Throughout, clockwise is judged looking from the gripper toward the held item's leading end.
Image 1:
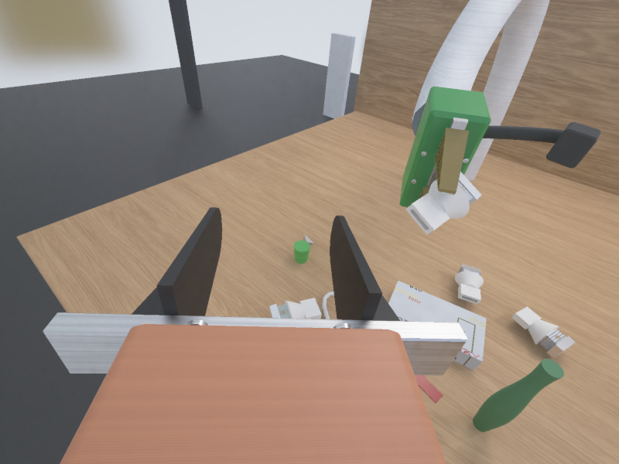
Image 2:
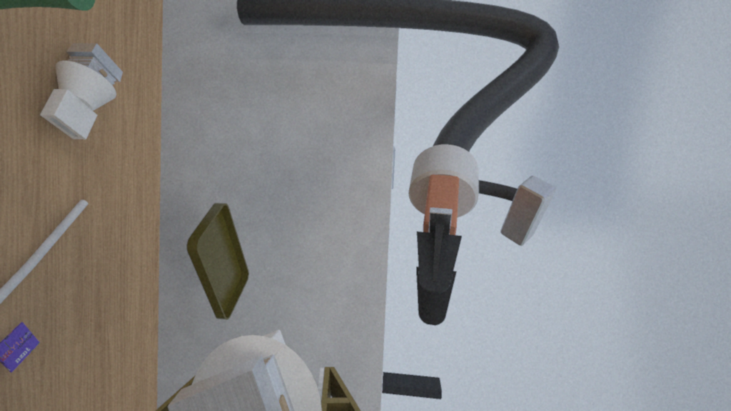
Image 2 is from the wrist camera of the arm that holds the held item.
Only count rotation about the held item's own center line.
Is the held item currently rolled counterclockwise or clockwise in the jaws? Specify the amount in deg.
counterclockwise, 21.8 degrees
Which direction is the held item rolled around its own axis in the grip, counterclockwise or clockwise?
counterclockwise
